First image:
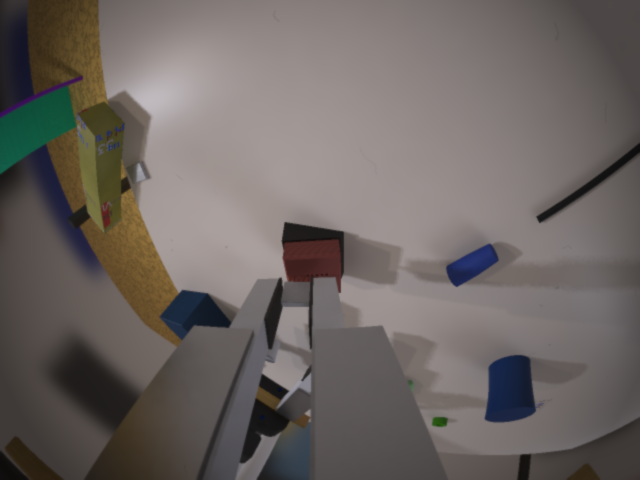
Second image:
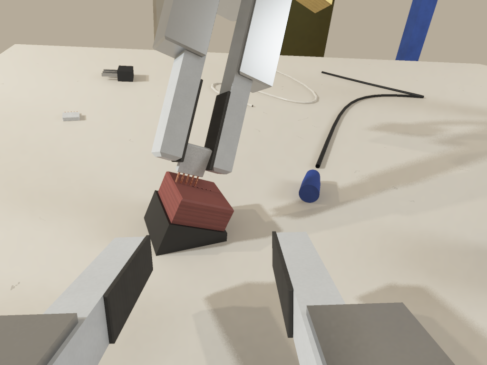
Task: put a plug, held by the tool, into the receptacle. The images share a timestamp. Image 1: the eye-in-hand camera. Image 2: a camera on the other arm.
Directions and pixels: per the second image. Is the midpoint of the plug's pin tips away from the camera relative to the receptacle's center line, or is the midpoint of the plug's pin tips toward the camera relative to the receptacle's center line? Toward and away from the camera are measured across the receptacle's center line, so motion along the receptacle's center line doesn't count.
Toward
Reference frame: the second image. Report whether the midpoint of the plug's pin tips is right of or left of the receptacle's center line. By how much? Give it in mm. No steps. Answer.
Left, 9 mm
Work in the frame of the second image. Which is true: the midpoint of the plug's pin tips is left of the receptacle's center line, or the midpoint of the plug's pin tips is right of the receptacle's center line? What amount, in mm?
Left, 9 mm
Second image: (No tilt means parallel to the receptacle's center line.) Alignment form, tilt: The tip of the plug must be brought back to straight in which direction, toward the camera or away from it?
The tip must be brought back 4° away from the camera.
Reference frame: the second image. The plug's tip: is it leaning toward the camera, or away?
toward
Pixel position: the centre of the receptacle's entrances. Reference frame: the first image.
[317, 275]
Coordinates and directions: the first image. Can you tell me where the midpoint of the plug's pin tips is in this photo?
[298, 276]
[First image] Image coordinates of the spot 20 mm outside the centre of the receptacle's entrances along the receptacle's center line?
[317, 305]
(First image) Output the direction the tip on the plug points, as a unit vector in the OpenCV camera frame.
[0.01, -0.54, 0.84]
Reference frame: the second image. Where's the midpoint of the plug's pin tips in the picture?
[185, 183]
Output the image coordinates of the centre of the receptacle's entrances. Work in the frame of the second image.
[202, 188]
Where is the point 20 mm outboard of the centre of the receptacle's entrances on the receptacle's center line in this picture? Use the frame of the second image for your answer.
[217, 154]
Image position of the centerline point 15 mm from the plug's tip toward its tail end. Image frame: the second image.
[195, 156]
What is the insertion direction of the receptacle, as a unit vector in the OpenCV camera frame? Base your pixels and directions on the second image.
[-0.42, 0.86, 0.30]
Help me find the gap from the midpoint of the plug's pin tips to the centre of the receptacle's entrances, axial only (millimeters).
0 mm
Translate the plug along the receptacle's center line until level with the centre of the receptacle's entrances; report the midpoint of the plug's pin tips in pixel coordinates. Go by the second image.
[185, 184]
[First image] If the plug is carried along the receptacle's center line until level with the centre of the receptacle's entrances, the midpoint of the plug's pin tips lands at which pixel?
[298, 276]
